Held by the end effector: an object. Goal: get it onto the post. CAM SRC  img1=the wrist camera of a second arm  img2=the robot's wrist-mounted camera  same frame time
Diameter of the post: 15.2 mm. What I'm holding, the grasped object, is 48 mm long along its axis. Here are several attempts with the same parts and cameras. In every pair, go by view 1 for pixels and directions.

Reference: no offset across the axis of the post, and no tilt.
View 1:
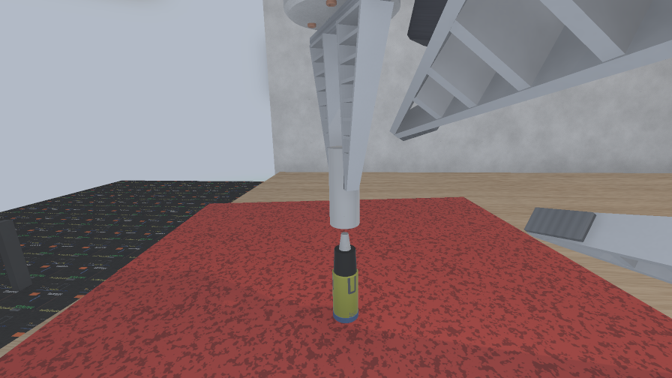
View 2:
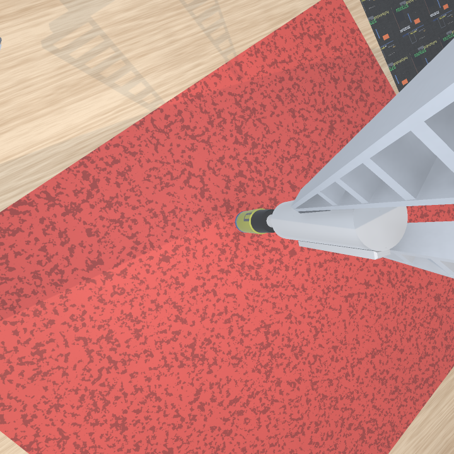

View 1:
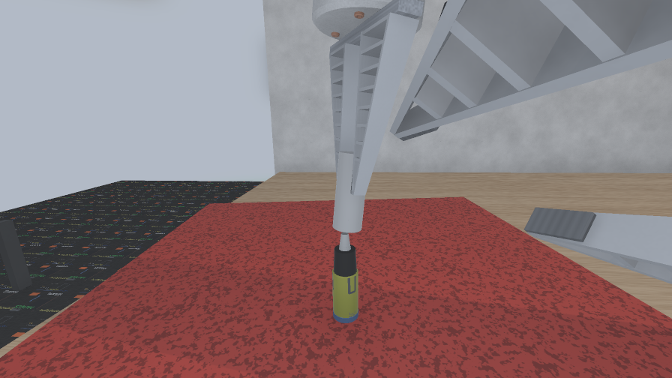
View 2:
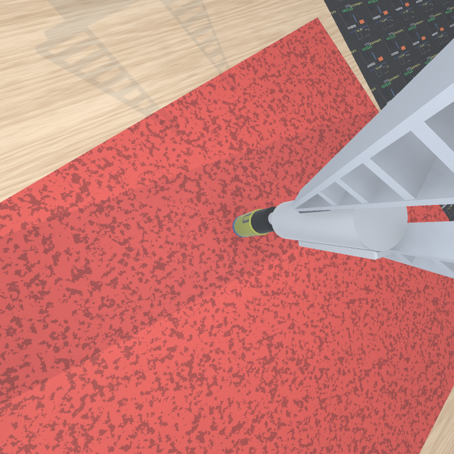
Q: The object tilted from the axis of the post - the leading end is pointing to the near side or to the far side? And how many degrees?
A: 3 degrees to the near side
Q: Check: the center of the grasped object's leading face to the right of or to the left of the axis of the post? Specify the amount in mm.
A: 1.5 mm right
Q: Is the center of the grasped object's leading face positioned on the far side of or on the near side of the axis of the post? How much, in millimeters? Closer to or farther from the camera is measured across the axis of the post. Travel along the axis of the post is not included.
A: 2.0 mm to the far side
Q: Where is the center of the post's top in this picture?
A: (344, 233)

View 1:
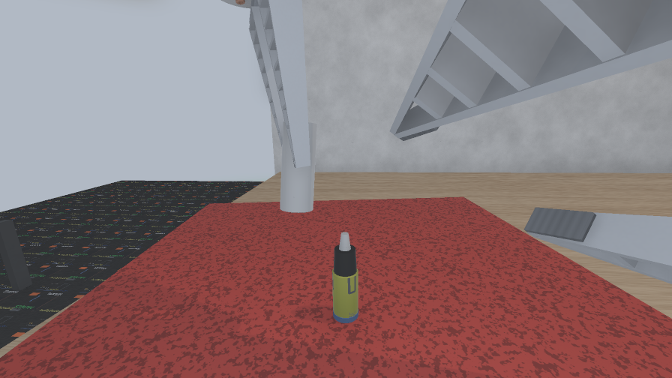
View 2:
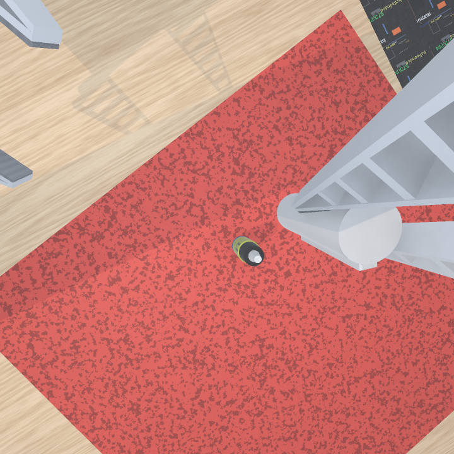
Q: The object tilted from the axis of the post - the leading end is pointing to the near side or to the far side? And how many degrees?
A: 7 degrees to the near side
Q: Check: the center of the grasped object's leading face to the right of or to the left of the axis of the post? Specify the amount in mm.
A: 28.2 mm left
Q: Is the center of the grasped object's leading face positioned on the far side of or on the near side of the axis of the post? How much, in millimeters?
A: 12.9 mm to the near side
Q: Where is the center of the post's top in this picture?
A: (344, 233)

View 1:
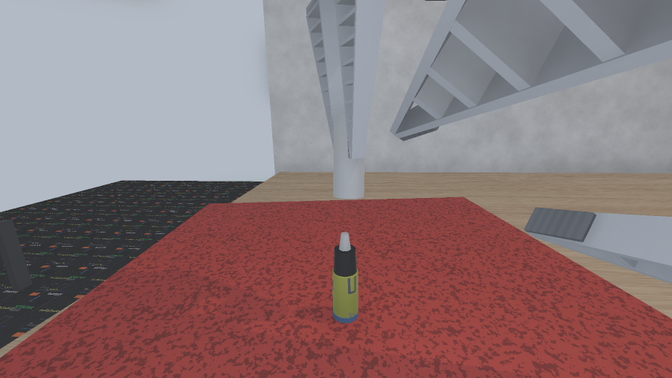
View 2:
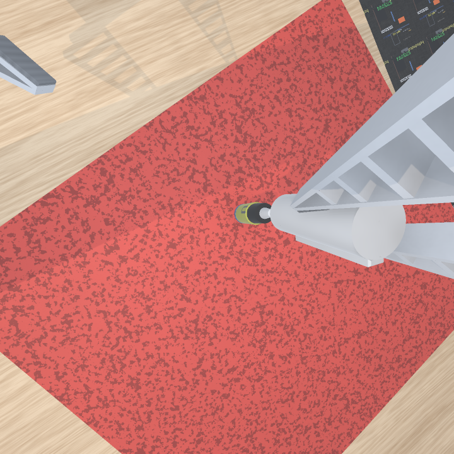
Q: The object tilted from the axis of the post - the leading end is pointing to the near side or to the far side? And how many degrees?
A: 6 degrees to the near side
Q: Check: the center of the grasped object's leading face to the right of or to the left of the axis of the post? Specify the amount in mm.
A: 2.5 mm right
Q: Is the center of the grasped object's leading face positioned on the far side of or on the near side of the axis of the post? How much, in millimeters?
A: 1.6 mm to the near side
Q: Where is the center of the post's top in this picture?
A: (344, 233)

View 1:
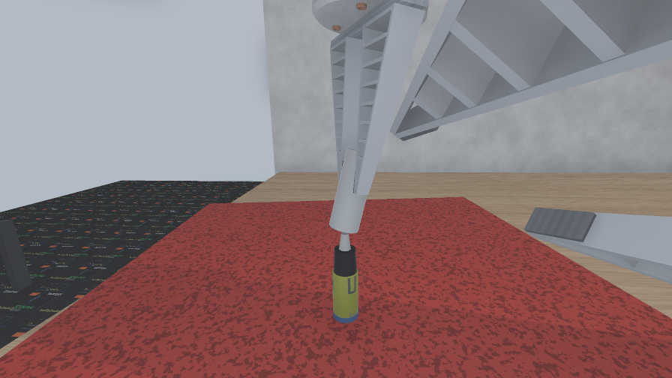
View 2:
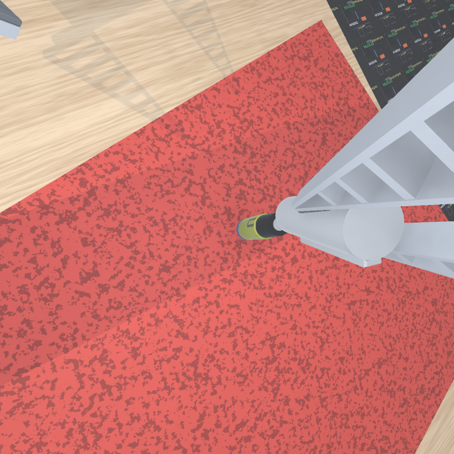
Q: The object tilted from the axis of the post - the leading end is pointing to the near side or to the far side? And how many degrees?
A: 4 degrees to the near side
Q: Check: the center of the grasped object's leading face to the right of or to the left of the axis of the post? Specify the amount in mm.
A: 0.7 mm left
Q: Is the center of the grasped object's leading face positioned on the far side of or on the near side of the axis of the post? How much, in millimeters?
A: 3.6 mm to the near side
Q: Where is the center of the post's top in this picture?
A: (344, 233)
